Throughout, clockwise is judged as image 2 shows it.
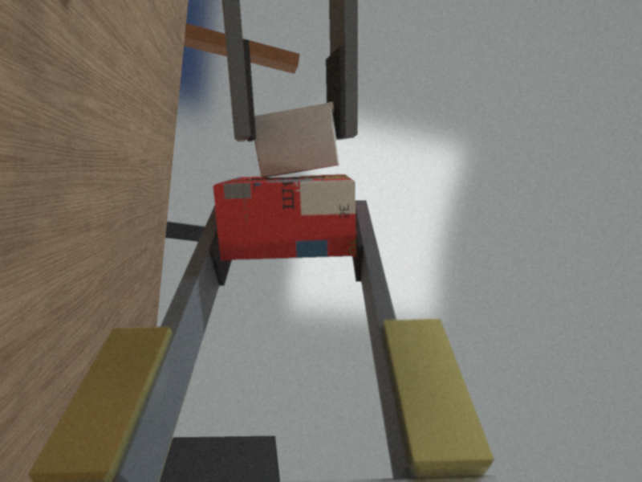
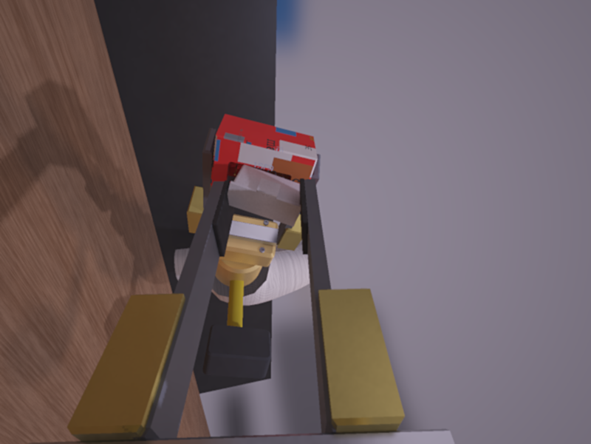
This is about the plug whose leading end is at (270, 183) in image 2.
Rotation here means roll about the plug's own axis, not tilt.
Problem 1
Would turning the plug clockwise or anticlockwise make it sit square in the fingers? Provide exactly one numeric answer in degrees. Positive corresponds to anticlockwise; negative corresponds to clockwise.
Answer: +20
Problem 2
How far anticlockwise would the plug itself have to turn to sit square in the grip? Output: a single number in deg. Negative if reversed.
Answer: +20
